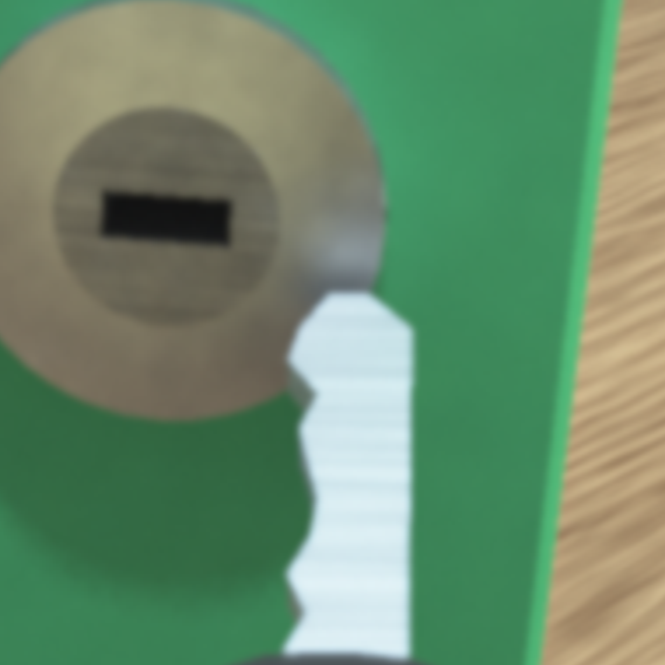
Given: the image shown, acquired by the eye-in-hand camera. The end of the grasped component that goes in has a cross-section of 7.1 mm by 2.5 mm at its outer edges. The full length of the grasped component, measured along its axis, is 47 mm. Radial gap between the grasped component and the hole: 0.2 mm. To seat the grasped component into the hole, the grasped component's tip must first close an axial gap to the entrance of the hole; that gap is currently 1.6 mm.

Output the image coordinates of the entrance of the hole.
(166, 218)
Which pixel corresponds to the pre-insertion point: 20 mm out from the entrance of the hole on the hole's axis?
(128, 351)
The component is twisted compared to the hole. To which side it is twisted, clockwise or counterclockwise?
Counterclockwise
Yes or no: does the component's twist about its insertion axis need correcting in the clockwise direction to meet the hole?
Yes
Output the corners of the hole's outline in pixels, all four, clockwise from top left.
(101, 189), (232, 198), (230, 247), (100, 238)
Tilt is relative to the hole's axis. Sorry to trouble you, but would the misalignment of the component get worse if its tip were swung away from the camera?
No
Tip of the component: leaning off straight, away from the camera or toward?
Toward
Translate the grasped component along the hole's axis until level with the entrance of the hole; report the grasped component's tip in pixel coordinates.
(350, 300)
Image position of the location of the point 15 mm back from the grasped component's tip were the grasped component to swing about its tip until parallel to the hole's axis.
(340, 415)
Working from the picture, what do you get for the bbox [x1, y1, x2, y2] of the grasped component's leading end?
[330, 293, 368, 327]
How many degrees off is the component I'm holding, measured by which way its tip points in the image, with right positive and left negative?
-3.8°
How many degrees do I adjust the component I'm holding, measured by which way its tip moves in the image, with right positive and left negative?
3.8°
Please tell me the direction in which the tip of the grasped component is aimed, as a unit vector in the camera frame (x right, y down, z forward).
[0.04, -0.75, 0.66]
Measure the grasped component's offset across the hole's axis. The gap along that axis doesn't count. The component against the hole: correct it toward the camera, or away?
toward the camera
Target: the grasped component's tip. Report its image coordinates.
(349, 310)
